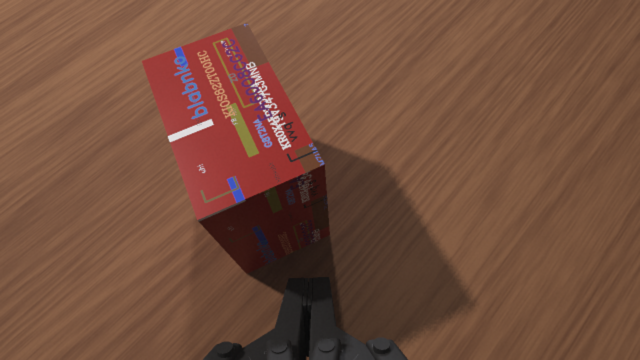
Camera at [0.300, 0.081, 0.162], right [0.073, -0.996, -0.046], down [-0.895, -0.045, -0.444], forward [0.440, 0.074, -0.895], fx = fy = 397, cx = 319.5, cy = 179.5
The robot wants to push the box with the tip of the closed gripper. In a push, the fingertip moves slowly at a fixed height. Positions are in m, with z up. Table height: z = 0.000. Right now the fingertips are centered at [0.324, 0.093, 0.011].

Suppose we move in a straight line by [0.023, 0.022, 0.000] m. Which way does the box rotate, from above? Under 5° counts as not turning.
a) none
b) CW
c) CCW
b

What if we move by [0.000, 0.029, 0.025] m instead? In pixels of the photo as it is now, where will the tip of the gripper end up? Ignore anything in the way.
[214, 283]

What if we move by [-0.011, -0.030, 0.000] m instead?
[393, 340]
